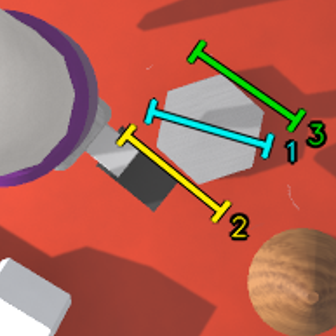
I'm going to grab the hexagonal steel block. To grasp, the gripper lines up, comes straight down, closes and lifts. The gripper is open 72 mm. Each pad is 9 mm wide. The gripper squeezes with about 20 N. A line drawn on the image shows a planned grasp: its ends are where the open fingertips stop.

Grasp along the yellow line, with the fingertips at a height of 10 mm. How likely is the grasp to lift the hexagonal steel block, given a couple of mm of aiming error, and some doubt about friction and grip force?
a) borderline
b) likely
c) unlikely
c
